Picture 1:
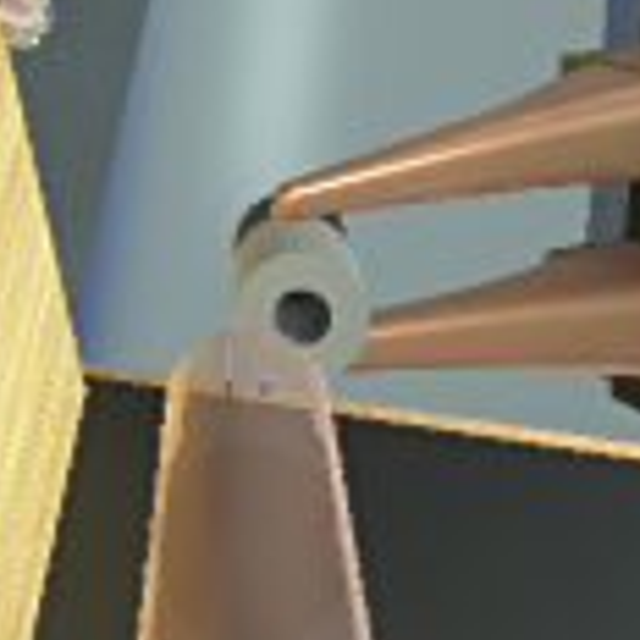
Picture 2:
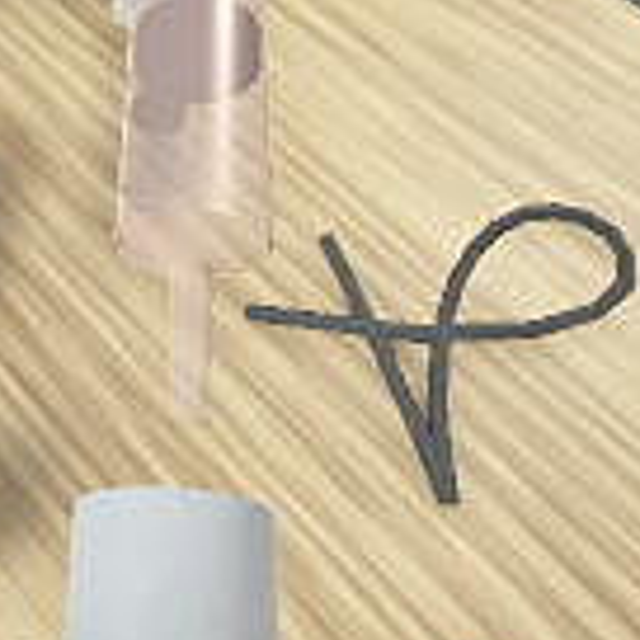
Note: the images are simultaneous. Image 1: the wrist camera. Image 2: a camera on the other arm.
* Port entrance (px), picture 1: (301, 317)
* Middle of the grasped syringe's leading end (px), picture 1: (245, 332)
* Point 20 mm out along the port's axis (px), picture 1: (311, 377)
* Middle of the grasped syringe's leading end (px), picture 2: (190, 421)
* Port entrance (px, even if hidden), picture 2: (174, 511)
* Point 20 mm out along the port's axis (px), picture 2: (180, 315)
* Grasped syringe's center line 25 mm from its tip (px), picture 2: (194, 217)
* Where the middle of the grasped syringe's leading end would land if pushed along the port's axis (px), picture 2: (188, 530)
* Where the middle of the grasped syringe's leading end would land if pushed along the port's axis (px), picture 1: (244, 301)
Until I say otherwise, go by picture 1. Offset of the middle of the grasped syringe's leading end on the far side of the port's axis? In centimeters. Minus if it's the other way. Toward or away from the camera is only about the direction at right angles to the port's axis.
-0.31
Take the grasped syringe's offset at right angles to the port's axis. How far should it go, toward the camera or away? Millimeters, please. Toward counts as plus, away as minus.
-3.1 mm
